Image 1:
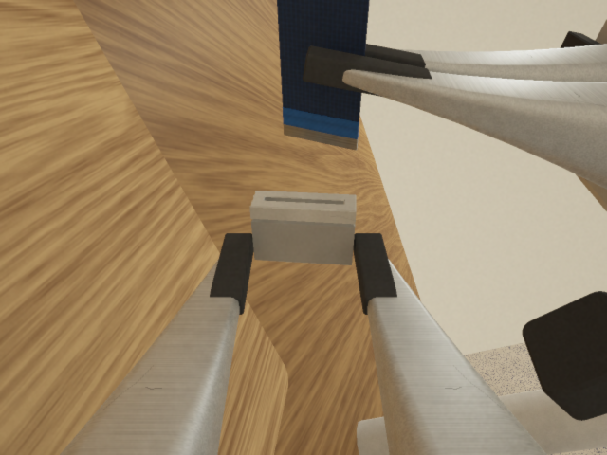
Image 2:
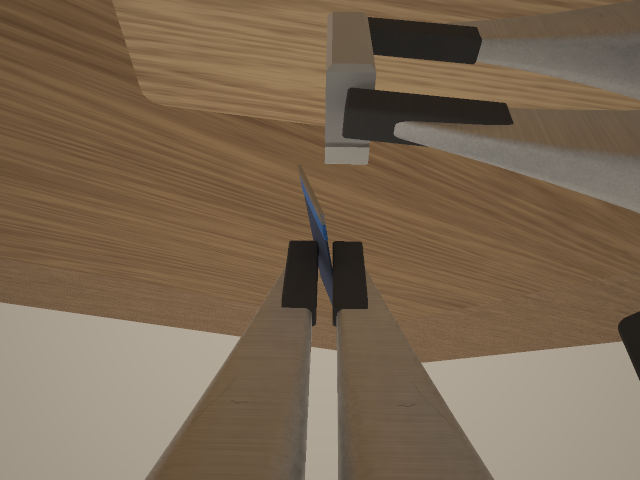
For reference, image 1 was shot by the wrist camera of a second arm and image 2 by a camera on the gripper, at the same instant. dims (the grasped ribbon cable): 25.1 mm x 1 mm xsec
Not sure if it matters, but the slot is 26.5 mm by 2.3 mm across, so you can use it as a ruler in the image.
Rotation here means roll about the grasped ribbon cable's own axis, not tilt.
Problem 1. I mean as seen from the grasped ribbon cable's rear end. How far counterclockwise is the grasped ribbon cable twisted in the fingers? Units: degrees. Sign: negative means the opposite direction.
-17
